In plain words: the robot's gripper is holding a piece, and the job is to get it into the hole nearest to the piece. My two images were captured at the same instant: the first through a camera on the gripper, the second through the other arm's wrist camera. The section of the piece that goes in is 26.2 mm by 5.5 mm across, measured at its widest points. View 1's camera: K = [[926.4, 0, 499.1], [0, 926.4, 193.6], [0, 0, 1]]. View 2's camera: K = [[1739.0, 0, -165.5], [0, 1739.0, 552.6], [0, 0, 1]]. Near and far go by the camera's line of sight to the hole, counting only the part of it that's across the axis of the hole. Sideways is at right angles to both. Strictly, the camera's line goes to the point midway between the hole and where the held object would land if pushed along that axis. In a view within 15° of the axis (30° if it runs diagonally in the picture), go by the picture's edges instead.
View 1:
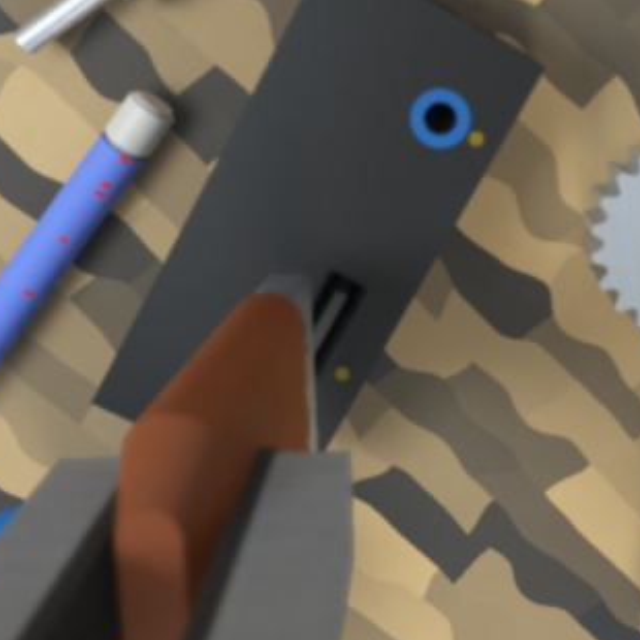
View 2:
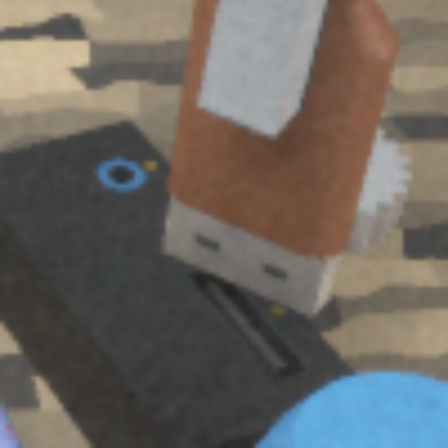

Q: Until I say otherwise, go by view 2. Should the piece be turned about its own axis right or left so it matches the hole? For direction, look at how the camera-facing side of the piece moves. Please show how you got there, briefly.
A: Across its tip, its midline runs from (169, 242) to (320, 308)
Matched to the hole, that would run from (200, 224) to (290, 328)
So it's rolled about 30° right
So: left

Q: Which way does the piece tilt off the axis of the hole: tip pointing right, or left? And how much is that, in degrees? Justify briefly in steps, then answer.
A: Tip at (243, 274)
20 mm back along its center line: (264, 172)
If it were straight, that would be at (270, 169)
The difference has a component of 5.4 px left
At about 7.0 px/mm, that's 5.4 / 7.0 = 0.8 mm
Its tail end leans asin(0.8 / 20) = 2° that way, so its tip points right
So: right, 2 deg

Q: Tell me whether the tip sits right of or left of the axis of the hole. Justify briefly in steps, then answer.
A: Tip at (243, 274), hole at (246, 321)
Gap along the axis ≈ 8.7 mm
Pushed straight in, it lands at (233, 317)
Its miss has a component of 13.5 px left
Scale that way ≈ 6.44 px/mm
Offset = 13.5 / 6.44 = 2.1 mm
So: left

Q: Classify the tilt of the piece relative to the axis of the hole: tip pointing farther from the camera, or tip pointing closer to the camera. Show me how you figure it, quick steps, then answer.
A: Tip at (243, 274)
20 mm back along its center line: (264, 172)
If it were straight, that would be at (270, 169)
The difference has a component of 3.7 px closer to the camera
At about 4.18 px/mm, that's 3.7 / 4.18 = 0.9 mm
Its tail end leans asin(0.9 / 20) = 3° that way, so its tip points farther from the camera
So: farther

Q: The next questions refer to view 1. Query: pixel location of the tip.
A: (294, 365)

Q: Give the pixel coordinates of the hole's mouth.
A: (307, 355)

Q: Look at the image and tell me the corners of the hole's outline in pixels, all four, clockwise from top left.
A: (331, 269), (368, 288), (284, 437), (248, 420)

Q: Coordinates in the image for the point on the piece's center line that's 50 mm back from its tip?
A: (165, 591)

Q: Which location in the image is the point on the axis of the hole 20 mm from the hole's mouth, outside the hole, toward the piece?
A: (284, 417)

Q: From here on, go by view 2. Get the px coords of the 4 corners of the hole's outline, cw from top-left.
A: (186, 274), (217, 265), (308, 370), (276, 380)

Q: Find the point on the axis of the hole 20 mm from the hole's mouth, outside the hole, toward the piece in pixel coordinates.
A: (272, 221)

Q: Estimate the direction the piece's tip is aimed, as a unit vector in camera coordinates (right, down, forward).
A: [0.03, 0.62, 0.78]

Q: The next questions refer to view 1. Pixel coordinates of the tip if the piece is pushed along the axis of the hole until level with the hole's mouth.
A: (303, 342)

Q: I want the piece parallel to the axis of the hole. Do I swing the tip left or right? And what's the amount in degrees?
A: left, 3 deg

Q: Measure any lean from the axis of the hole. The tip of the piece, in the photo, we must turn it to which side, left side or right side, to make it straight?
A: left
